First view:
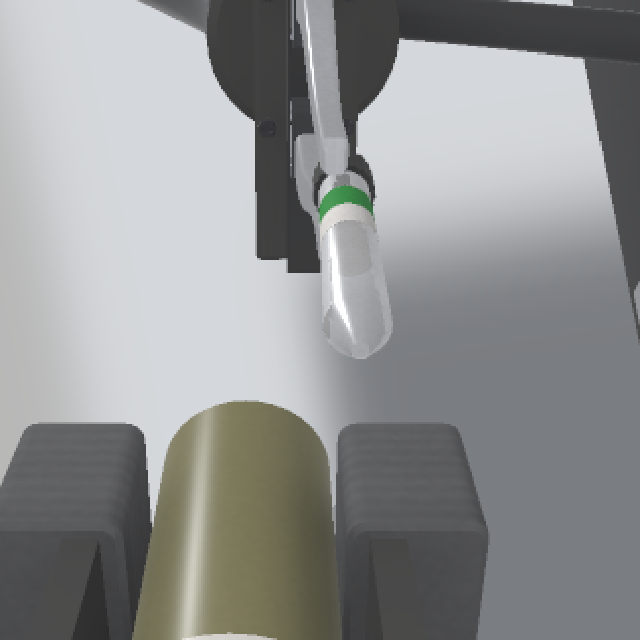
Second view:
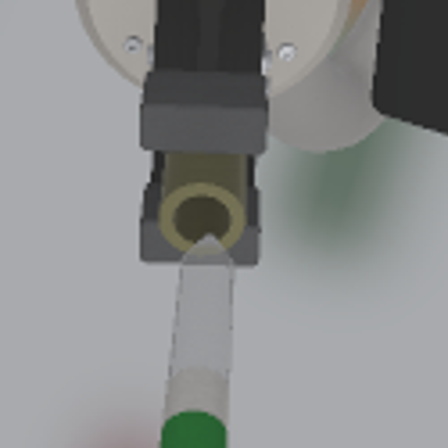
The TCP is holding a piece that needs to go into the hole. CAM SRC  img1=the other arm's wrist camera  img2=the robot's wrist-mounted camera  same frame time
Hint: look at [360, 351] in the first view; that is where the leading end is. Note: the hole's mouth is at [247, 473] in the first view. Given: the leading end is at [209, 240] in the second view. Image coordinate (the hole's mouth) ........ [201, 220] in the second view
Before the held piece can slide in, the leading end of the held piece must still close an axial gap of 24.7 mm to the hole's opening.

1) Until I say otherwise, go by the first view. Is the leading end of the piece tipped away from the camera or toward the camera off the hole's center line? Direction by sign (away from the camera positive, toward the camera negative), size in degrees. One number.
-1.2

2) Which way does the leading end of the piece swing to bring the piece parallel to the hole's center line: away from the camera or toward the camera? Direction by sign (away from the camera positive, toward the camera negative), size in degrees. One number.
1.2

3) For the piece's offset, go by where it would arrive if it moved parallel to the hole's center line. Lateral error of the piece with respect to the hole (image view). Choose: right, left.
Right

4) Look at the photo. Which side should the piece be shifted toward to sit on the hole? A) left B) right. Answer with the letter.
A

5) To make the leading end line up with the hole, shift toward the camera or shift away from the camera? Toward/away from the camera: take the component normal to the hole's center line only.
away

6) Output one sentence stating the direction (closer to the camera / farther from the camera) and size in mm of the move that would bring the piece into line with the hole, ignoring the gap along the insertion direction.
Move it 0.9 mm farther from the camera.
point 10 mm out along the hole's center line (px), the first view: [249, 423]
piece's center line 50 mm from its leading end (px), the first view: [346, 222]
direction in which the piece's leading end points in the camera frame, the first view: [-0.02, 0.50, -0.86]
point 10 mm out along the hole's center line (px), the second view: [200, 251]
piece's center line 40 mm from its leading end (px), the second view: [196, 406]
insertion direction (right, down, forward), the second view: [0.01, -0.50, 0.87]
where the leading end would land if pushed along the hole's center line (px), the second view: [212, 162]
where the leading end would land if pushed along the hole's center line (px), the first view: [376, 459]

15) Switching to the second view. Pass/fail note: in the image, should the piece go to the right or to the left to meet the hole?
To the left

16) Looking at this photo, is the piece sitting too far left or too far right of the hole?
It's sitting too far right.

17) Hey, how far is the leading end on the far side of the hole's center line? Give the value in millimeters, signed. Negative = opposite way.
-12.7

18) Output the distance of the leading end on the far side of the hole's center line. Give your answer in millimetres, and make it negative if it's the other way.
-12.7
